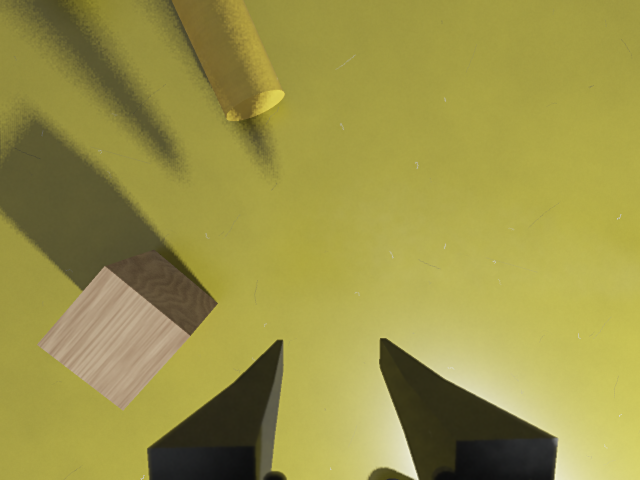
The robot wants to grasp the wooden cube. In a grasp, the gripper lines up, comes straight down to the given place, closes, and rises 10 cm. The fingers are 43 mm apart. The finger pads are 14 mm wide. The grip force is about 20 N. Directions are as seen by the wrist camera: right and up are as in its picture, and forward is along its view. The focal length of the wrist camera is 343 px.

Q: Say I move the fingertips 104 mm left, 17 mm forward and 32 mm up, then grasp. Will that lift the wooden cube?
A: No.

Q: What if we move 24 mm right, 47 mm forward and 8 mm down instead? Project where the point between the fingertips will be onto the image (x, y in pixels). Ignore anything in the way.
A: [369, 339]

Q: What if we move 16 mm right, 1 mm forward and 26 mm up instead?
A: [366, 293]

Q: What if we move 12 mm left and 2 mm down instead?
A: [305, 357]
